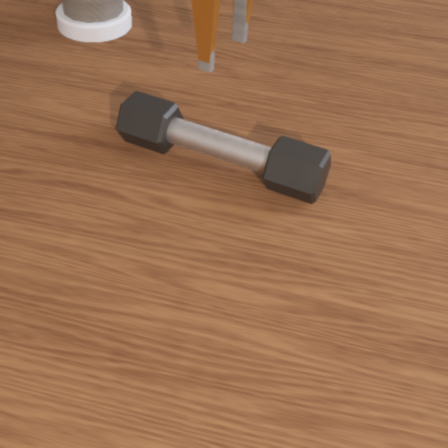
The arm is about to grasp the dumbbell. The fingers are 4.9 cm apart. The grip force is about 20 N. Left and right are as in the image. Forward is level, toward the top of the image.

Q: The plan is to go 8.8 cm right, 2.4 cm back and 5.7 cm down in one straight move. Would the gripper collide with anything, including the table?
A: No.
